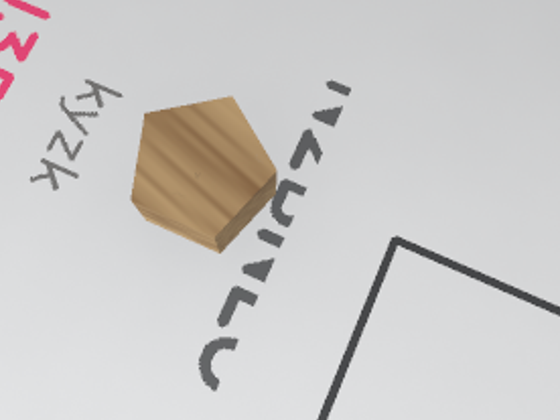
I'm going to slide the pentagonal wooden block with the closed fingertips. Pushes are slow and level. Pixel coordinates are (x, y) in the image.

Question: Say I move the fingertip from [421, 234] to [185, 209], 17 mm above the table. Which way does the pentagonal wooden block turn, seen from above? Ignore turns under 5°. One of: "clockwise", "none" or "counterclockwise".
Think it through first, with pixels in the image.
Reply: In the image, it goes mostly left.
The center of mass is at [203, 175]. Projected to the push's height, it's at [202, 170].
The push's line passes below the center of mass.
Pushing left, below the center of mass, turns it clockwise.
Answer: clockwise
